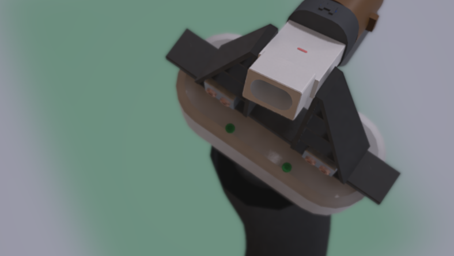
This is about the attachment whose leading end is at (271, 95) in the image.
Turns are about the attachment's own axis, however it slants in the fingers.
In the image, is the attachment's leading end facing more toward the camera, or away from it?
toward
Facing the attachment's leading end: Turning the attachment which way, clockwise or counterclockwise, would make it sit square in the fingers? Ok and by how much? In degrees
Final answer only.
10° clockwise
